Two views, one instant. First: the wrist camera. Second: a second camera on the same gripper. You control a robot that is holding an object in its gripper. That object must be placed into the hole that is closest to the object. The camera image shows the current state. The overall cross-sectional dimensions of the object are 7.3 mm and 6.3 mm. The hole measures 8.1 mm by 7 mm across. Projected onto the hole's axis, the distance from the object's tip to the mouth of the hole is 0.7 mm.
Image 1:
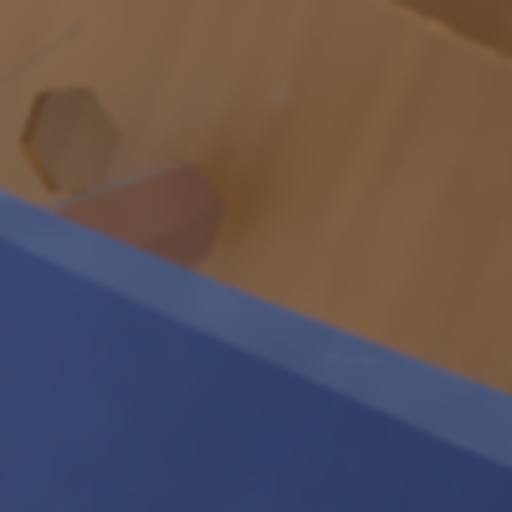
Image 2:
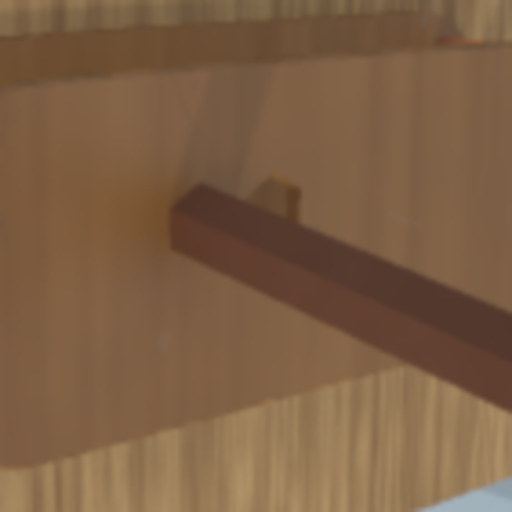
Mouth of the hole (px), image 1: (69, 140)
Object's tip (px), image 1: (176, 213)
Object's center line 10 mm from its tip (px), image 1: (137, 230)
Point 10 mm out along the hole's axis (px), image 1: (0, 152)
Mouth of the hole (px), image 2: (272, 215)
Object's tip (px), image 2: (200, 222)
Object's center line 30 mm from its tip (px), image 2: (424, 323)
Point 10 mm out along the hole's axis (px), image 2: (353, 233)
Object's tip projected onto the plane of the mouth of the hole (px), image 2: (194, 221)
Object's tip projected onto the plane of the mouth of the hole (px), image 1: (181, 211)
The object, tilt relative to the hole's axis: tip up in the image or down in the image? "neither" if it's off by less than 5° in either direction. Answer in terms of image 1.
neither
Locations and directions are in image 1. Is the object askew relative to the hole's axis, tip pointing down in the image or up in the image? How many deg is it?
Up, 2°
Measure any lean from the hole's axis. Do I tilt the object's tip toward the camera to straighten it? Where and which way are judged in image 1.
Yes.
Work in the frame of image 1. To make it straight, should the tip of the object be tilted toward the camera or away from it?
The tip should be tilted 9° toward the camera.
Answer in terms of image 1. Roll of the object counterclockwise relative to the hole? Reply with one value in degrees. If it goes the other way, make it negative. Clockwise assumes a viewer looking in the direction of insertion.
5
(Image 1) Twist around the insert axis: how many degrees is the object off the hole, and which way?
5°, counterclockwise
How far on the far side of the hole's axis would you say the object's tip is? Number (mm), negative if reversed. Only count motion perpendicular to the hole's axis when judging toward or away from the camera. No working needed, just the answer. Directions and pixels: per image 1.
-7.3
